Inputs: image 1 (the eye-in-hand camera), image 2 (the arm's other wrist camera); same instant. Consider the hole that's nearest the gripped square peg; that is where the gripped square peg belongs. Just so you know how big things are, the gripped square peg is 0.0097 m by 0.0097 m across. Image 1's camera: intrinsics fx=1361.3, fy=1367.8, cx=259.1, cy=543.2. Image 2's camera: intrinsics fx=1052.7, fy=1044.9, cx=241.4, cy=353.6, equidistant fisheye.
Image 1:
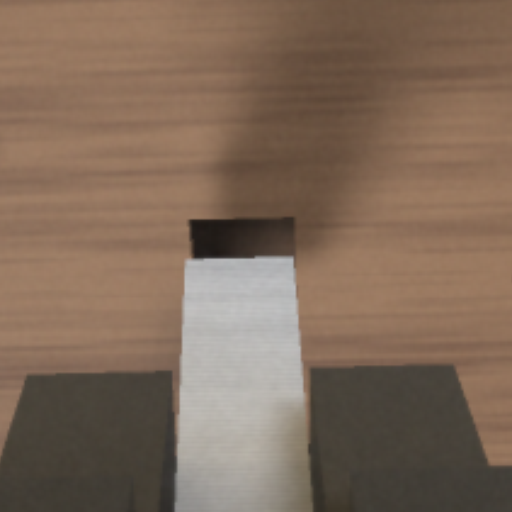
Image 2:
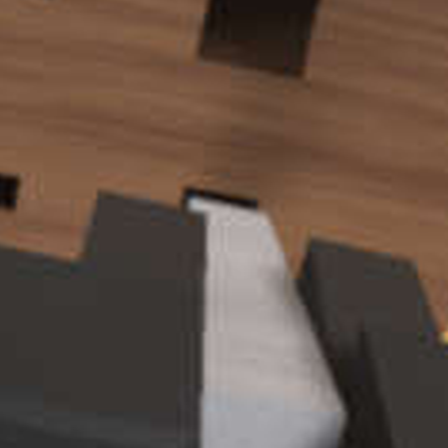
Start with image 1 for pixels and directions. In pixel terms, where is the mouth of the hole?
[243, 266]

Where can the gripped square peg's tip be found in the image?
[240, 305]

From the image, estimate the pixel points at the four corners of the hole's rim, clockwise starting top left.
[188, 219], [294, 217], [297, 310], [195, 312]

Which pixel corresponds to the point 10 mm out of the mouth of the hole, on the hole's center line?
[239, 322]

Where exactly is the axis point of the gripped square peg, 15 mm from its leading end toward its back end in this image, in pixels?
[242, 399]

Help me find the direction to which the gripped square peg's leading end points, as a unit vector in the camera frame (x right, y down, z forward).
[-0.02, -0.66, 0.75]

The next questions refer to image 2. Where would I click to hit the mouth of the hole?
[214, 229]

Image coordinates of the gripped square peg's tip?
[219, 243]

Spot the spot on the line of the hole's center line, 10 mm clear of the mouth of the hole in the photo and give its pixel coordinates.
[221, 248]

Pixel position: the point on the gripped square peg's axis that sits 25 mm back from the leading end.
[229, 301]

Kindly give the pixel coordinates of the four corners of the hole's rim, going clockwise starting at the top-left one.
[184, 185], [259, 199], [243, 271], [169, 258]

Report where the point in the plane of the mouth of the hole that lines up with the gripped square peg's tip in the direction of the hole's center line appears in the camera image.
[214, 229]

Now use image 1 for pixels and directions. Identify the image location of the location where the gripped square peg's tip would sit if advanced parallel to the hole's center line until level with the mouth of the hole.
[243, 265]

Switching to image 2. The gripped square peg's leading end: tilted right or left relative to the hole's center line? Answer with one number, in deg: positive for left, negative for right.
-3

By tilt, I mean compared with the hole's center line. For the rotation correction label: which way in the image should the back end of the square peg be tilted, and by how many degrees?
Right, 3°

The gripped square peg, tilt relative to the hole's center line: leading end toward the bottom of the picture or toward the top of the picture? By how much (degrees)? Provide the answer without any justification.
1° down

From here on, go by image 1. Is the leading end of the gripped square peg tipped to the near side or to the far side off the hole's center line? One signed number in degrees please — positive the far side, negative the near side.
0
